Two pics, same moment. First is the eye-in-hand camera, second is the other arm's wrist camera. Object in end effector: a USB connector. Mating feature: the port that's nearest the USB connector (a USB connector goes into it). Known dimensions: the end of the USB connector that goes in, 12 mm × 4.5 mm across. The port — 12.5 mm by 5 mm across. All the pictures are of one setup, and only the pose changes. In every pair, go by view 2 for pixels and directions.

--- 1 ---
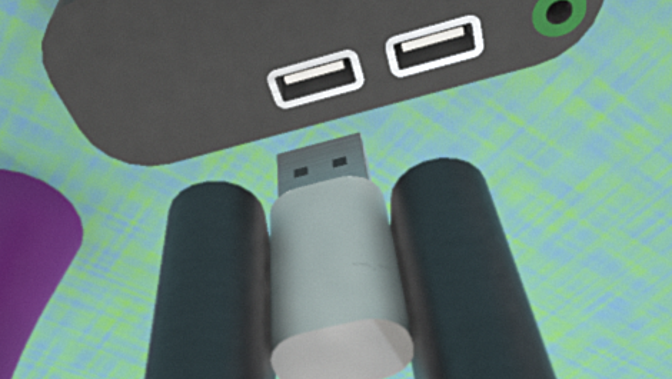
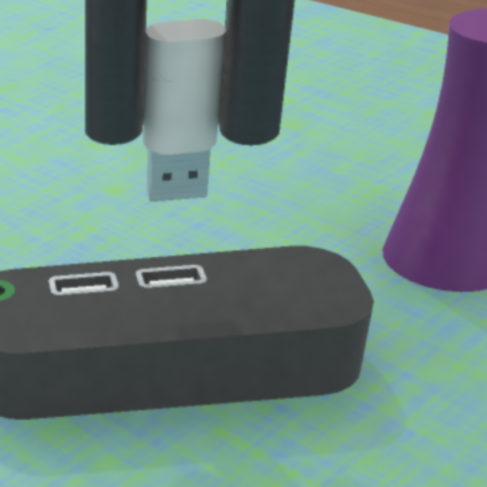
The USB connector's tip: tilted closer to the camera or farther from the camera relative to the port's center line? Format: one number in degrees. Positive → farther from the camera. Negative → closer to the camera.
0

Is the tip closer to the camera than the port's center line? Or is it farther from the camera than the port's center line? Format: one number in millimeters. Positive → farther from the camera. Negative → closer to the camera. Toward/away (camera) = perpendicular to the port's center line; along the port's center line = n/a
0

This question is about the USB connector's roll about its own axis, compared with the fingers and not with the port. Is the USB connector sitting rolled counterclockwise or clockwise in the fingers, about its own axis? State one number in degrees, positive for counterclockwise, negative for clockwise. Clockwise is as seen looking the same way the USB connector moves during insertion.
11

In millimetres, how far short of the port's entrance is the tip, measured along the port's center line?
20 mm

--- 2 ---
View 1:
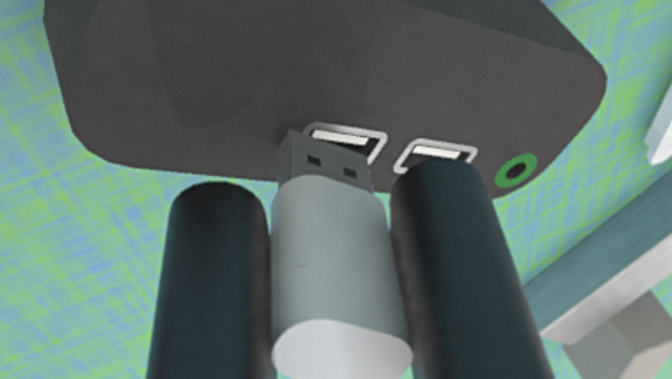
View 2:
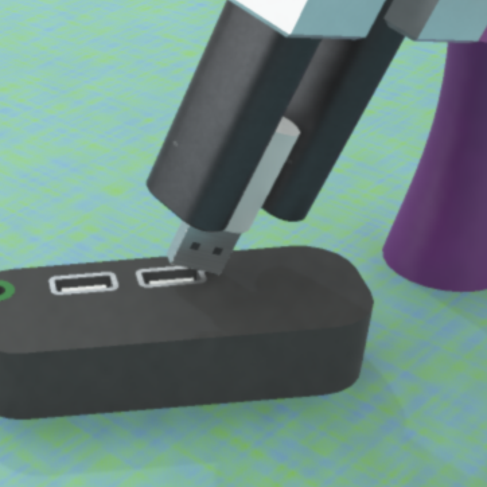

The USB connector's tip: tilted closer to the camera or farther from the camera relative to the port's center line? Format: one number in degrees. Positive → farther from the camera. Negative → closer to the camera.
-5

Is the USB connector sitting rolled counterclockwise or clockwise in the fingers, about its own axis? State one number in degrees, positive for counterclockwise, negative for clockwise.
-30

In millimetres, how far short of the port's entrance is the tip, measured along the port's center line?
3 mm
